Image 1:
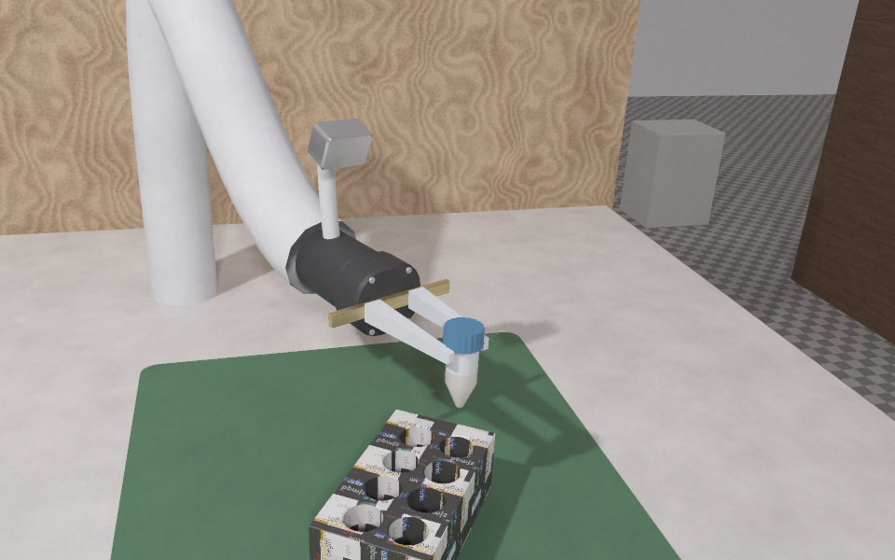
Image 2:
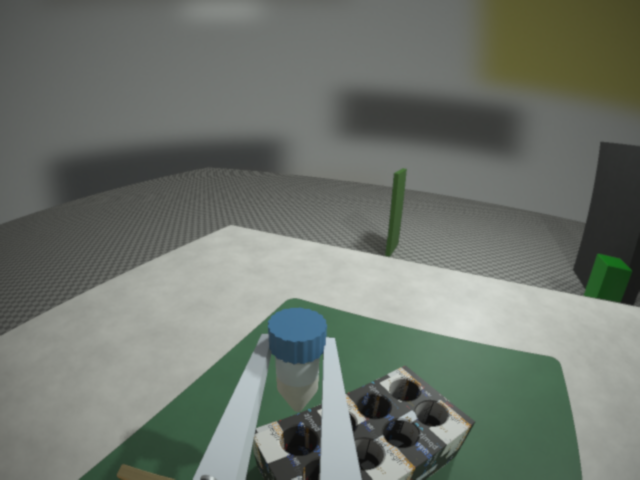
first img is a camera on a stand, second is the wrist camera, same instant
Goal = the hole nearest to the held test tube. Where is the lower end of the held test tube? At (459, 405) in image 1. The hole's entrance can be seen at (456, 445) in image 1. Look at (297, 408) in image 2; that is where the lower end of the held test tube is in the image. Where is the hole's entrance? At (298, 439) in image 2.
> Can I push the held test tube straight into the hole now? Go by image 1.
Yes. It's lined up and straight, so guide it straight in.
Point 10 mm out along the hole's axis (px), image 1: (457, 434)
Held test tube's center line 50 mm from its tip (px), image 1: (463, 344)
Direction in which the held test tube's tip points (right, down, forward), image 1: [-0.04, 0.91, 0.41]
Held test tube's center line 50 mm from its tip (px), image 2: (297, 345)
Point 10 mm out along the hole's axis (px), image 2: (298, 431)
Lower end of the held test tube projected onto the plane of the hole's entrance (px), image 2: (298, 439)
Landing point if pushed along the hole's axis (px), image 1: (457, 445)
